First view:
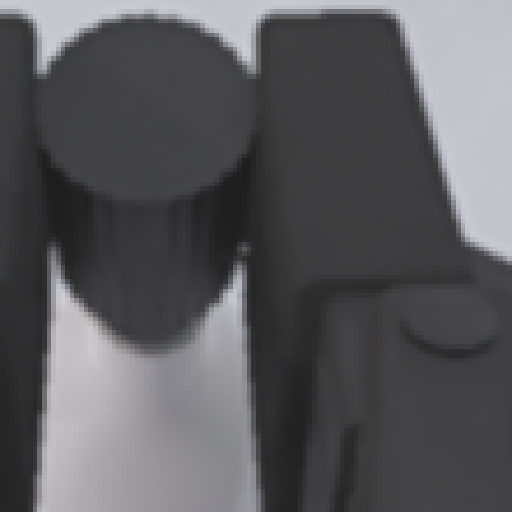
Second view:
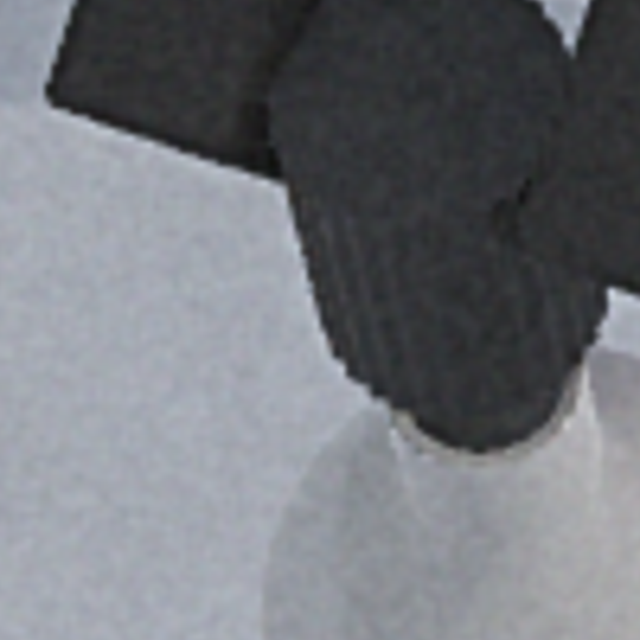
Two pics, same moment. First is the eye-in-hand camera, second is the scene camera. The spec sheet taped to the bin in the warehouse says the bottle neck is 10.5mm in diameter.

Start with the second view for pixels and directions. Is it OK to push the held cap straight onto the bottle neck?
Yes. It's lined up and straight, so push it straight on.

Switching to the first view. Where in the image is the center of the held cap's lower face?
(147, 247)

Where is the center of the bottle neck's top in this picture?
(148, 299)

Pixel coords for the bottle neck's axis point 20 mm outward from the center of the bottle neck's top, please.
(148, 178)

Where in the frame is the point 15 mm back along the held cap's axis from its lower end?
(146, 145)

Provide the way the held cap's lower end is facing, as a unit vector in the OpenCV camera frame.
[0.01, 0.43, 0.90]

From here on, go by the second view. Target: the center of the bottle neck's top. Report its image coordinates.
(483, 378)

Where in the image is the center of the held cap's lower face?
(464, 289)

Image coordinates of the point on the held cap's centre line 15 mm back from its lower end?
(432, 143)

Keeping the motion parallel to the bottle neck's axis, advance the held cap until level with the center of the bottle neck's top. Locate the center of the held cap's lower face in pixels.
(485, 377)

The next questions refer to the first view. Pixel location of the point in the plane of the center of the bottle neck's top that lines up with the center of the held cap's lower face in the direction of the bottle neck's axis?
(148, 299)

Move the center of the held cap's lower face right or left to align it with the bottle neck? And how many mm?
0.1 mm right
